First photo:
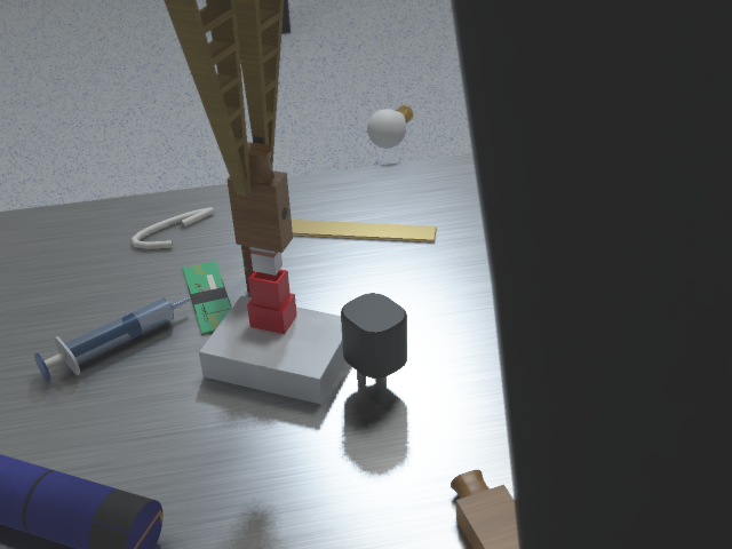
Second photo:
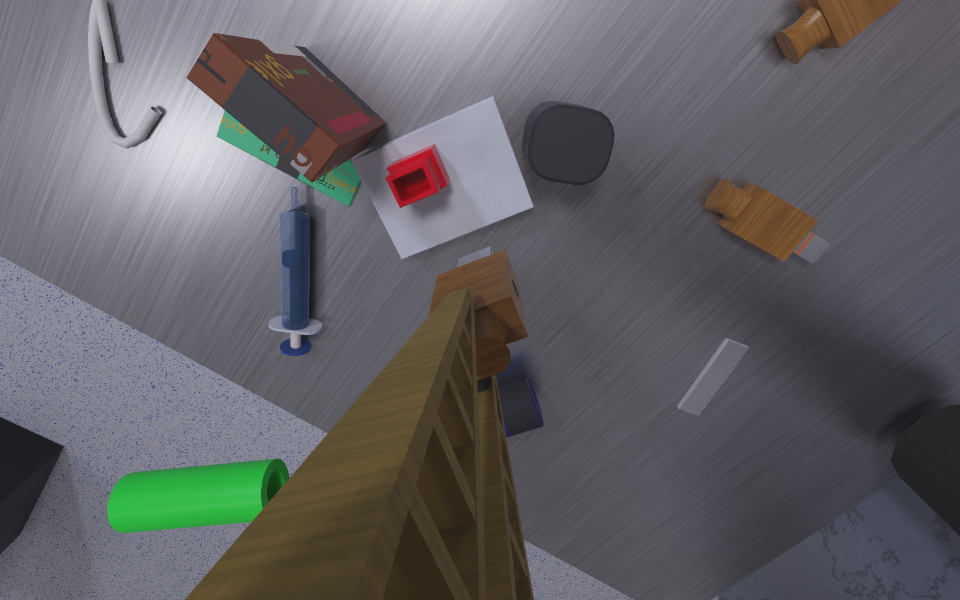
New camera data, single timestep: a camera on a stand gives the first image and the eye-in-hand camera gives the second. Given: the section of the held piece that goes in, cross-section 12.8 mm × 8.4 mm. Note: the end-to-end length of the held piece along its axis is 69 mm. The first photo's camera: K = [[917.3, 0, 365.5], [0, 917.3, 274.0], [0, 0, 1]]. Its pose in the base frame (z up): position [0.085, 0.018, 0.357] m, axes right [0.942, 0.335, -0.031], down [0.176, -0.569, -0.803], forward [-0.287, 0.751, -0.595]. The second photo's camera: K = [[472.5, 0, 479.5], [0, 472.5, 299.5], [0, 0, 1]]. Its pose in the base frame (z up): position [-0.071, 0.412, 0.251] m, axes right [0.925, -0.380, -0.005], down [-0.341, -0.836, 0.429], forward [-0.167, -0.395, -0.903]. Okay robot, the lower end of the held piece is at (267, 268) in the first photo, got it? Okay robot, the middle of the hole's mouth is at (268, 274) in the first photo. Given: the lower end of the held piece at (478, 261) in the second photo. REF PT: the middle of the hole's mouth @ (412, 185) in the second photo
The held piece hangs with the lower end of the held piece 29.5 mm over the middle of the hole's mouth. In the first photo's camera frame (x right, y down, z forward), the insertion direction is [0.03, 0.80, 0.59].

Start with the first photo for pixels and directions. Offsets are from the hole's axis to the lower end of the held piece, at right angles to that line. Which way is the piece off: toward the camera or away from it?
Toward the camera, 35.8 mm.

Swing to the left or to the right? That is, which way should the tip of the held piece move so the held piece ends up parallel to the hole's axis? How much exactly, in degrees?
left, 0.1°

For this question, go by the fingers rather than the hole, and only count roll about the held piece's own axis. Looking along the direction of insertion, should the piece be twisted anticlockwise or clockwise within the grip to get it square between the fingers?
clockwise

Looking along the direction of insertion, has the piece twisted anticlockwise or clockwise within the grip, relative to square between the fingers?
anticlockwise
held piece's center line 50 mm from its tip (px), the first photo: (257, 184)
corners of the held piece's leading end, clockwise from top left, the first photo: (260, 262), (282, 266), (275, 275), (253, 271)
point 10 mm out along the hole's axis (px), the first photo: (266, 259)
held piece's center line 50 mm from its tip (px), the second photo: (477, 324)
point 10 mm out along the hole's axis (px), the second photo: (408, 190)
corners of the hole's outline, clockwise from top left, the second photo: (391, 181), (422, 168), (431, 189), (402, 202)
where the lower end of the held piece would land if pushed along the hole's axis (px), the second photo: (479, 237)
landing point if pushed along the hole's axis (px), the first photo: (273, 313)

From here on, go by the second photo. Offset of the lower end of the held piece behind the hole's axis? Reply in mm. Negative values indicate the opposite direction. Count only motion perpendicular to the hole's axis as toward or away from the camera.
+13.8
